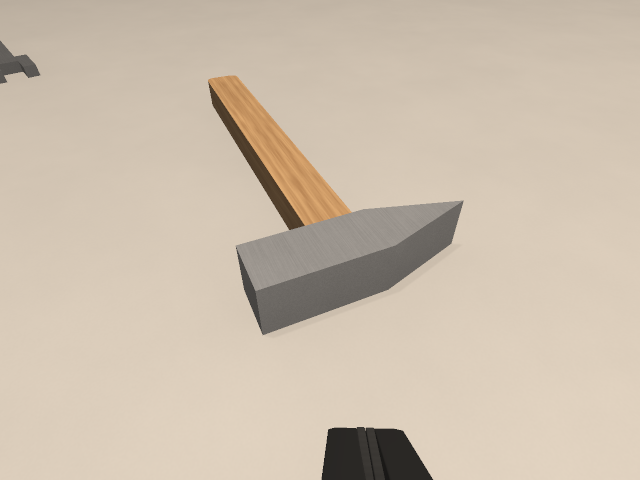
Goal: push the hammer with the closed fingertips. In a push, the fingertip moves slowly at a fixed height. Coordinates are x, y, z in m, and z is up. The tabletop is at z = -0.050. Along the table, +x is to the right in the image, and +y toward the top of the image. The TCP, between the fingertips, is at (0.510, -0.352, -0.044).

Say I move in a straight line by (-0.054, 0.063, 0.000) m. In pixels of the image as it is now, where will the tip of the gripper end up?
(203, 261)

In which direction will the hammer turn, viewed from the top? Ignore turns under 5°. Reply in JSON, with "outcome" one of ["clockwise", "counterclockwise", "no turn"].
{"outcome": "clockwise"}
